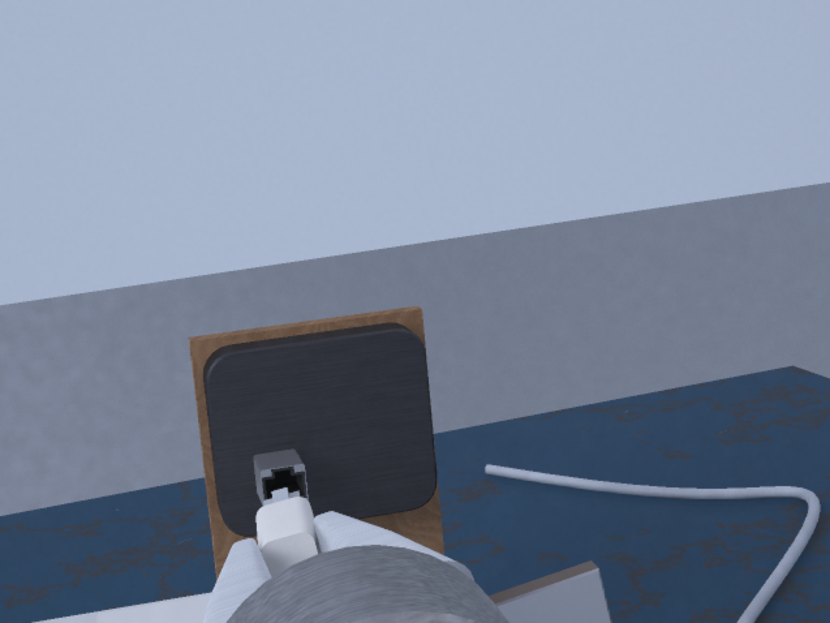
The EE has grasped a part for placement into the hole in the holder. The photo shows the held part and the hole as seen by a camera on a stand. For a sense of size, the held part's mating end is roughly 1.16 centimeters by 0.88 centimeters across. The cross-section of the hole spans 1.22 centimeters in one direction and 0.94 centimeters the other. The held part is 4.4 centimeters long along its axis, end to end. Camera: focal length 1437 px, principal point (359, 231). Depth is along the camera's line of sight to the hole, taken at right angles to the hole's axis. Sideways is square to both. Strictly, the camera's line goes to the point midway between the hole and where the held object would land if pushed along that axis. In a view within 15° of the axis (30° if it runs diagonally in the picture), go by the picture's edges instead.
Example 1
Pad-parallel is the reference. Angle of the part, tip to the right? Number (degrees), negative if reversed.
6.4

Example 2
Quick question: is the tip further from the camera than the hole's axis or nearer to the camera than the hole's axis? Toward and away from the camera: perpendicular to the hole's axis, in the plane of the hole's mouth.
further

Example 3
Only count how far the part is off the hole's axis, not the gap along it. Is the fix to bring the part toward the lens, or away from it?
Toward the lens, 1.9 mm.

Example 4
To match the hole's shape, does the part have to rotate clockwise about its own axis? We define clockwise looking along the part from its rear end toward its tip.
yes

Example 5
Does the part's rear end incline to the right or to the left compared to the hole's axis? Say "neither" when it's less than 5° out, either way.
left

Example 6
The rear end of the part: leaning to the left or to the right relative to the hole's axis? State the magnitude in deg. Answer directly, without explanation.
6.3° left
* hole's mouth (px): (284, 487)
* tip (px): (283, 504)
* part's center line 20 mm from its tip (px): (286, 527)
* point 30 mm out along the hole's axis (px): (299, 517)
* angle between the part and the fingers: 6.4°
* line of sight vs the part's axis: 20.2°
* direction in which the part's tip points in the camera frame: [-0.10, -0.16, 0.98]
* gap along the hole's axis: 8.8 mm
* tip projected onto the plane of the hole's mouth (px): (279, 496)
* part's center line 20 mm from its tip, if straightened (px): (293, 525)
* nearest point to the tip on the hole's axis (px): (288, 496)
